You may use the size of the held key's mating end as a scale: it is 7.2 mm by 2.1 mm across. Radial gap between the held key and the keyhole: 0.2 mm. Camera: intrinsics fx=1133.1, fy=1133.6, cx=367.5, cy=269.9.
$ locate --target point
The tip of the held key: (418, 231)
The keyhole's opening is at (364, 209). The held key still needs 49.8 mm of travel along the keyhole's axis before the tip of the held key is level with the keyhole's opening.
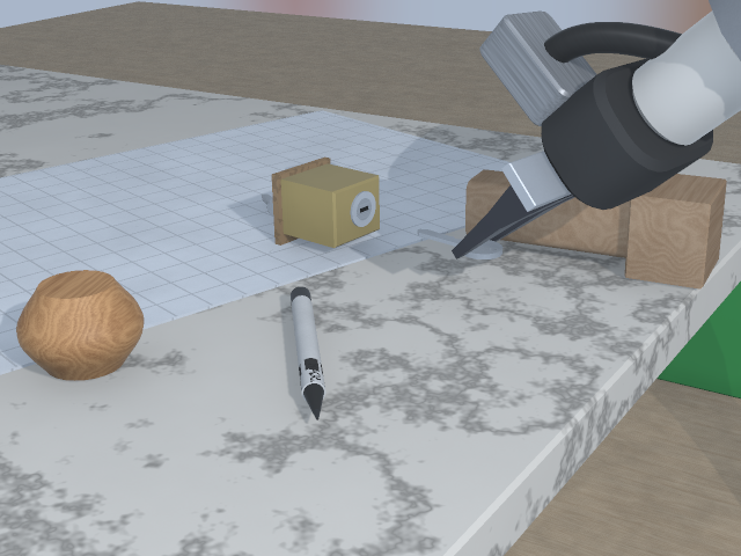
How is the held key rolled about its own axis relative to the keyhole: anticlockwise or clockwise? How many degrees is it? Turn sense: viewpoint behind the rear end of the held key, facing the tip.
Hard to tell from this view: probably between 26° clockwise and 9° anticlockwise. I'd look again from closer, or from another side.
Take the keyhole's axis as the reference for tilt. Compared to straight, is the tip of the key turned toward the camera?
Yes
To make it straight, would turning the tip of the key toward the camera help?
No
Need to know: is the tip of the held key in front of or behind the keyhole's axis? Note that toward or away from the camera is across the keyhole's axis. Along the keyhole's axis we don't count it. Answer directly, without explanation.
in front
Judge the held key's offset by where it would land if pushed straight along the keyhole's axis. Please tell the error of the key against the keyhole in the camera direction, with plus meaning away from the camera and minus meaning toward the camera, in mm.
-12 mm
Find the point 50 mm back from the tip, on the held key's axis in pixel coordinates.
(496, 253)
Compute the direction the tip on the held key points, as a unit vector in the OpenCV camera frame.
[-0.79, -0.25, 0.56]
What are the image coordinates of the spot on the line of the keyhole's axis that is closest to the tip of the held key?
(432, 226)
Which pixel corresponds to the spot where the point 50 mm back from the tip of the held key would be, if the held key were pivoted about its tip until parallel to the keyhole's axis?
(494, 251)
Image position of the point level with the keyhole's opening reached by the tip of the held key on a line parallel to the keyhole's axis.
(349, 213)
